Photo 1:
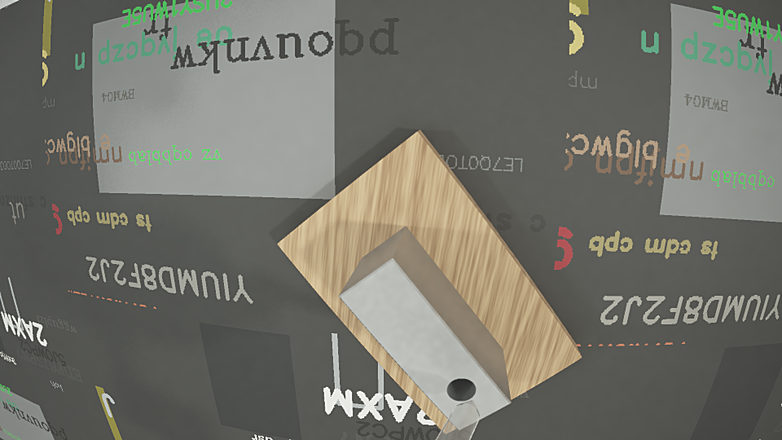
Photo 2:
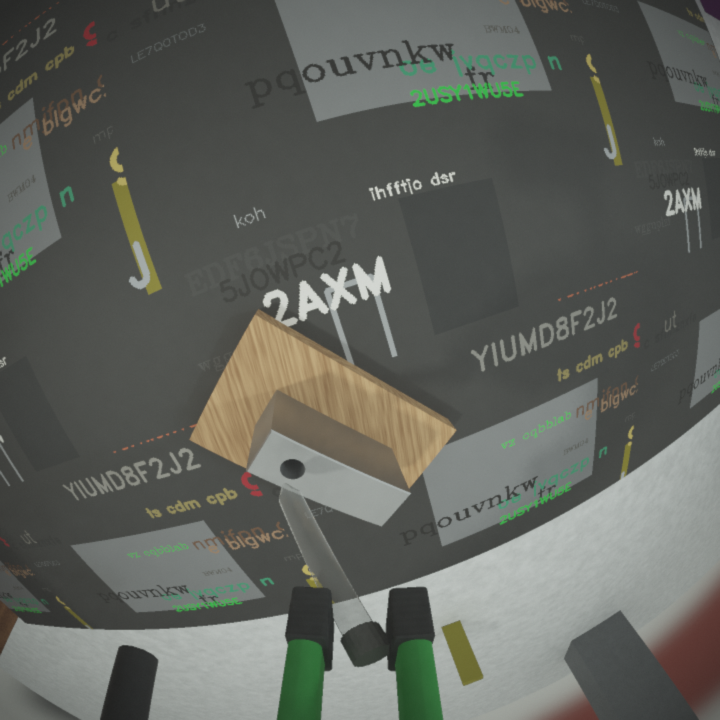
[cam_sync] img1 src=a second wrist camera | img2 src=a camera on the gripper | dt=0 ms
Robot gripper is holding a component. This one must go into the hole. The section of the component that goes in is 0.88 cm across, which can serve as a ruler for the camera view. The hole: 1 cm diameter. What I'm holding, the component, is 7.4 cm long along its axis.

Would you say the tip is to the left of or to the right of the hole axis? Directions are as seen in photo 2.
left

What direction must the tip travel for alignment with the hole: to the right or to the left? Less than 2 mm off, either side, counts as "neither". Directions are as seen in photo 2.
right

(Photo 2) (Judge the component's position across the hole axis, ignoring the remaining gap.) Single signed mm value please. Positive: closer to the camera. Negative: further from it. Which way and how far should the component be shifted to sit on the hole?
1.9

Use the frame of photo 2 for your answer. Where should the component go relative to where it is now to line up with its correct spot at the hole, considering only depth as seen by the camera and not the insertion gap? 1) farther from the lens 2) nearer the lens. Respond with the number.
2
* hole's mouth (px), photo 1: (461, 390)
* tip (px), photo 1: (472, 403)
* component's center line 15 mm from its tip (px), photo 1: (459, 427)
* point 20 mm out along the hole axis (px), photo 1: (461, 428)
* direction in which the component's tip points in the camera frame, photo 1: [0.39, -0.12, 0.91]
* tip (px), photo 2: (284, 485)
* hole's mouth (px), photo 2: (292, 469)
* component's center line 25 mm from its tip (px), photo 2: (305, 530)
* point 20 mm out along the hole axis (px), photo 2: (292, 502)
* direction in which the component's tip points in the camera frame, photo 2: [-0.43, -0.33, 0.84]
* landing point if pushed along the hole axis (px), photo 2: (285, 472)
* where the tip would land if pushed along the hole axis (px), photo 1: (471, 389)

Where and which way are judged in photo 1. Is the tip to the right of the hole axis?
yes
